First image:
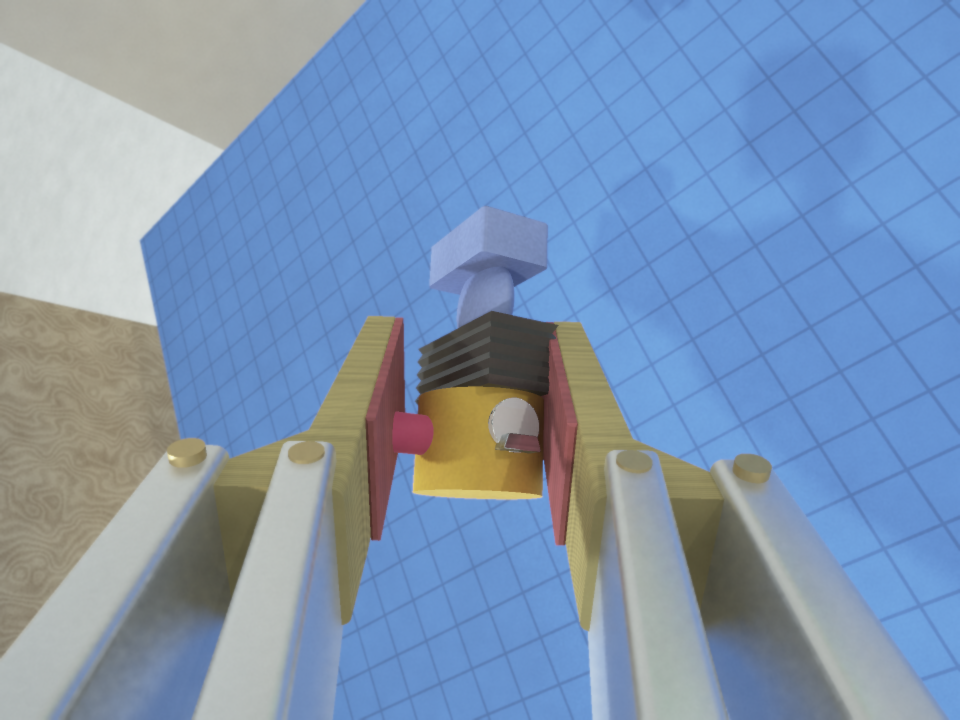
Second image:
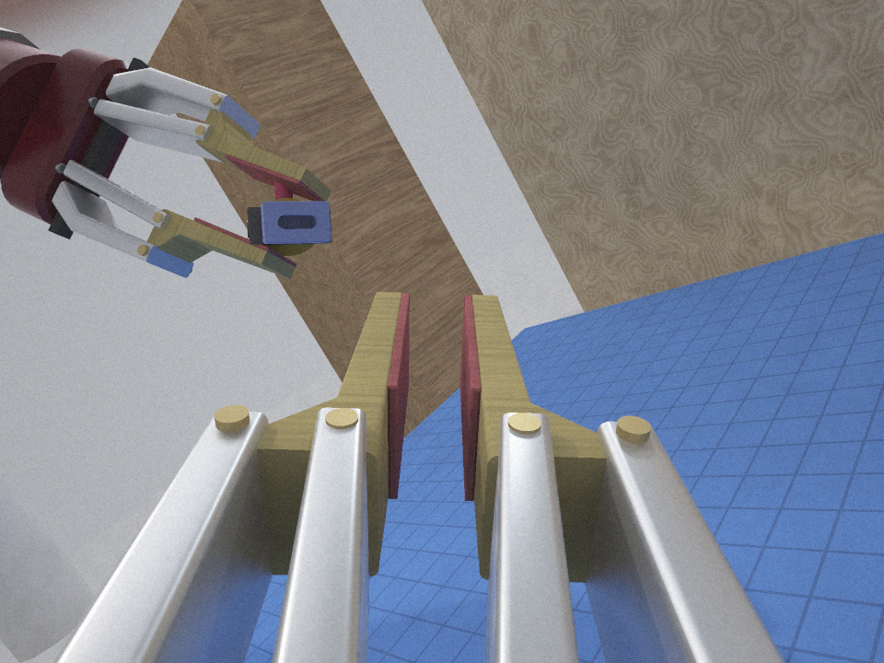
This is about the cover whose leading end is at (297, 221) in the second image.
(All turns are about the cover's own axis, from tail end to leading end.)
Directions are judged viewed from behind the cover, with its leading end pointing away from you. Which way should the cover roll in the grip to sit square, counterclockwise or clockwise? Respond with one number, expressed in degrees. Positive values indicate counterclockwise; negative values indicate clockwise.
+28

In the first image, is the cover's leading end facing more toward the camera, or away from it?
away

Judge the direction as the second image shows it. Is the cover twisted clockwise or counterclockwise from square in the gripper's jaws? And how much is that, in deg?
counterclockwise, 28°
